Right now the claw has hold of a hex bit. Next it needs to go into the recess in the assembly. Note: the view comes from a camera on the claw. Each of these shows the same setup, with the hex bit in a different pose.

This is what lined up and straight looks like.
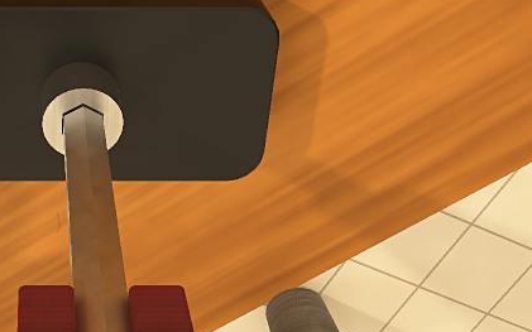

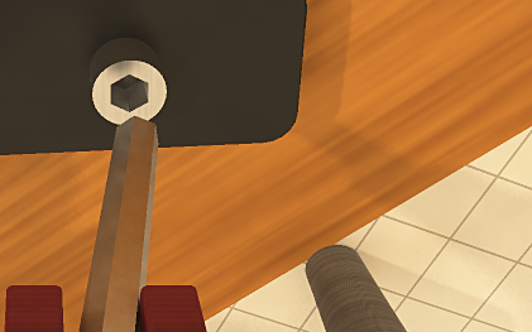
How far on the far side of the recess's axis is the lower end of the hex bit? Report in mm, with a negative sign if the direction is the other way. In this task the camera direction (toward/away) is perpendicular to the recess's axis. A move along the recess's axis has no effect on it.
0

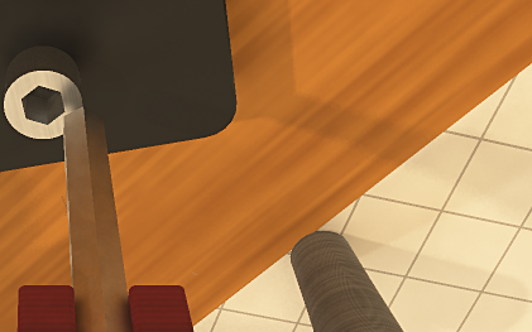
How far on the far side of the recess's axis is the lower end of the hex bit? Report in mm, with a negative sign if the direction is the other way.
+2

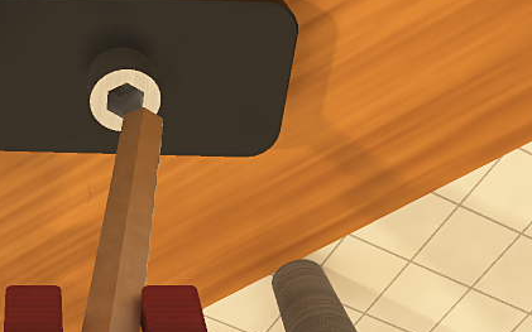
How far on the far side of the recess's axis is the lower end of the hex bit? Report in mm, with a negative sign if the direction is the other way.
-8

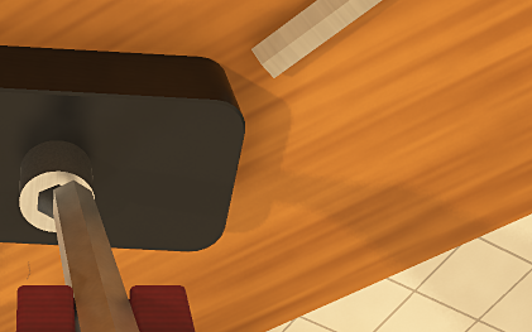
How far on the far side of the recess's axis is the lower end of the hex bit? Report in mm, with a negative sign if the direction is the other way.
-5

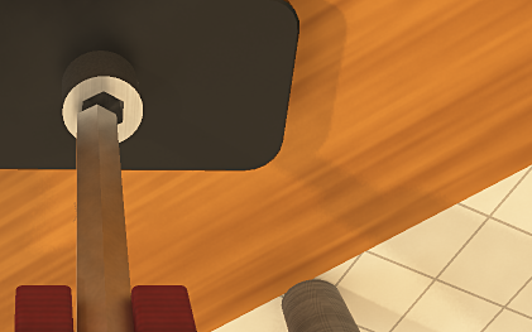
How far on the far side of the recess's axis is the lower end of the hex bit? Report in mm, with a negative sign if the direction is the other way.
+1

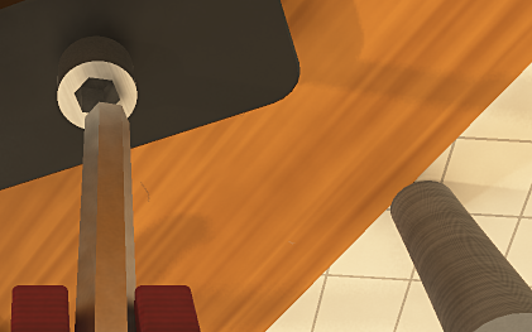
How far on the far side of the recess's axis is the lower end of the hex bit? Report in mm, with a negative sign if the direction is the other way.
+3

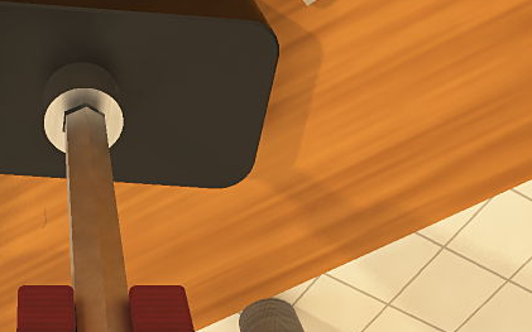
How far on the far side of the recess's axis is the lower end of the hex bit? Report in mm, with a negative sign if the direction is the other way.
-2
